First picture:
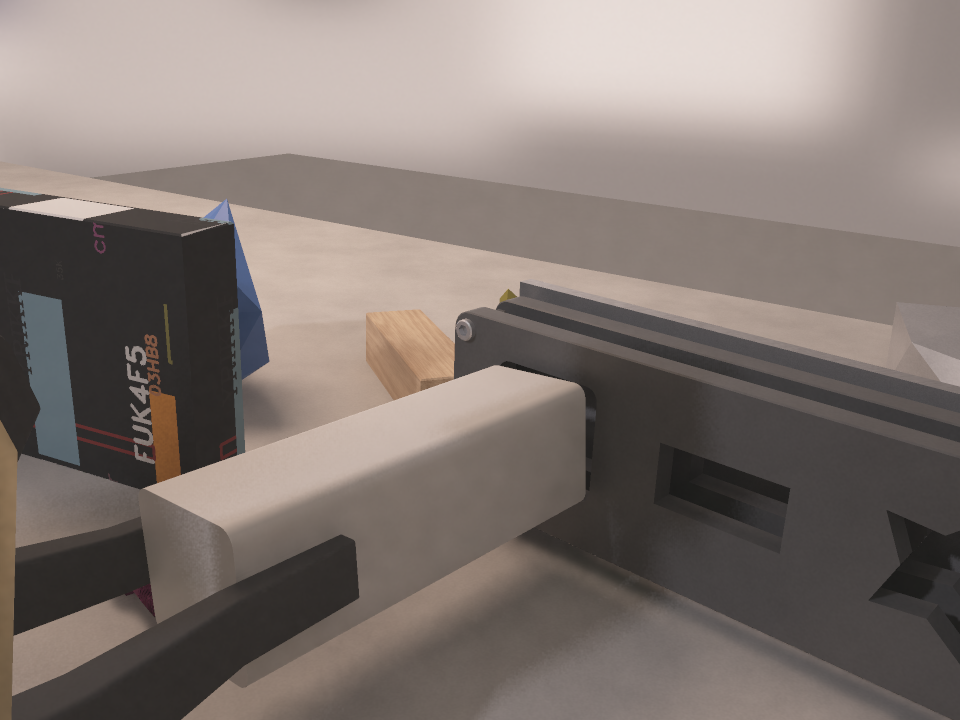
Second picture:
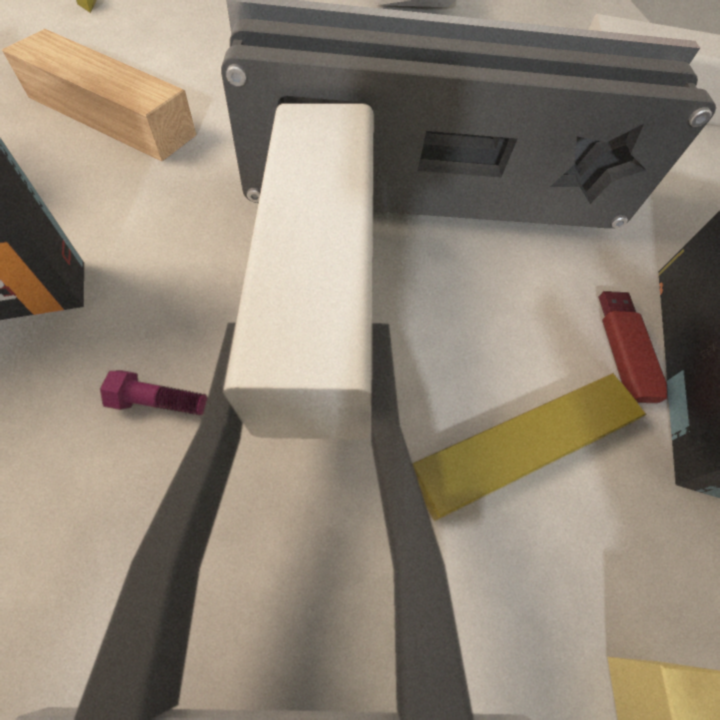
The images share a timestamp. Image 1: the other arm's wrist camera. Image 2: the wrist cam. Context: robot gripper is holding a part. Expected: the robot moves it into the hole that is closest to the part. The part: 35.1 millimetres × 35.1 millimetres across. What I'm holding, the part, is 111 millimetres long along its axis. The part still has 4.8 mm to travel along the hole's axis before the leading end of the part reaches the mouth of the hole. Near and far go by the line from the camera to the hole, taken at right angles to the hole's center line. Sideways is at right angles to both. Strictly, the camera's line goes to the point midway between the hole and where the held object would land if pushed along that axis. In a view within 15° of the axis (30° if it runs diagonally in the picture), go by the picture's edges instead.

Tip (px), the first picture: x=535, y=432
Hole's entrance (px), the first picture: x=543, y=430
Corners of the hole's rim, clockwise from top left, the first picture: x=499, y=358, x=597, y=390, x=588, y=506, x=494, y=466
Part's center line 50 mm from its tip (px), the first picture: x=408, y=488
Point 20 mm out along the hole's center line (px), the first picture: x=498, y=450
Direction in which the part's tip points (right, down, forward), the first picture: [0.67, -0.23, 0.70]
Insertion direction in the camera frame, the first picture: [0.67, -0.22, 0.71]
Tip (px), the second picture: x=327, y=148
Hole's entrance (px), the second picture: x=325, y=143
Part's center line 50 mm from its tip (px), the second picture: x=319, y=244
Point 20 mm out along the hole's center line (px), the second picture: x=322, y=177
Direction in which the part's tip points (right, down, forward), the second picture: [0.02, -0.87, 0.49]
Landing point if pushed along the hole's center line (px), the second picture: x=328, y=141
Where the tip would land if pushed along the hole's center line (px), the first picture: x=546, y=427
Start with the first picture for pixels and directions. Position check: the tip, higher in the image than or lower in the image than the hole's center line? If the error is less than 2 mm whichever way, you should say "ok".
ok
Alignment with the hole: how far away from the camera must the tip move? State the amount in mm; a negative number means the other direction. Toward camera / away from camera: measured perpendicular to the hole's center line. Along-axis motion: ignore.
2
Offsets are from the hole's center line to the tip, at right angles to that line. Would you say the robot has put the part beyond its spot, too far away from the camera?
No
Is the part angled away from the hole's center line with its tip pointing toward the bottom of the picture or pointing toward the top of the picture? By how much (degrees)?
0 deg
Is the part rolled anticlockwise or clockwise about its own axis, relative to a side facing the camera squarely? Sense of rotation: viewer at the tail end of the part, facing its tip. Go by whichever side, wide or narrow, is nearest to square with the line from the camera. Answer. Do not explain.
Clockwise
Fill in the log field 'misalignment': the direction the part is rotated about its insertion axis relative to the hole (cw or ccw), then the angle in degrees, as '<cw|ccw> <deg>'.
ccw 5
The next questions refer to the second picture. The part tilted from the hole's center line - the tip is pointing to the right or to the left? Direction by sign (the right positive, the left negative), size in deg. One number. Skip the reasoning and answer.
0
